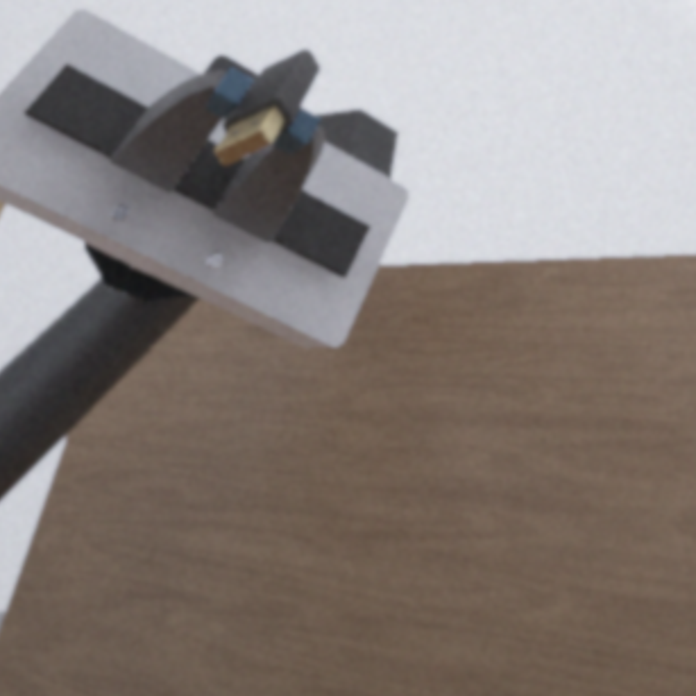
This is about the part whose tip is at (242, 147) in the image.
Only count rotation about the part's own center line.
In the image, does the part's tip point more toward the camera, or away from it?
Toward
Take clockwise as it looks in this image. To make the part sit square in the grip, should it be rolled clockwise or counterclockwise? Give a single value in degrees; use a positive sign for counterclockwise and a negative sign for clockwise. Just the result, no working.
29.5
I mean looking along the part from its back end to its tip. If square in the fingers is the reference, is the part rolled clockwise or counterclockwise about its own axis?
Counterclockwise
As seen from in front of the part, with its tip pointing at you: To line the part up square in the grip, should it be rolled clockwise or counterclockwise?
Counterclockwise
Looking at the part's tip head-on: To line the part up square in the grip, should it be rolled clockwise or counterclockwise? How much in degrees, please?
29.5° counterclockwise
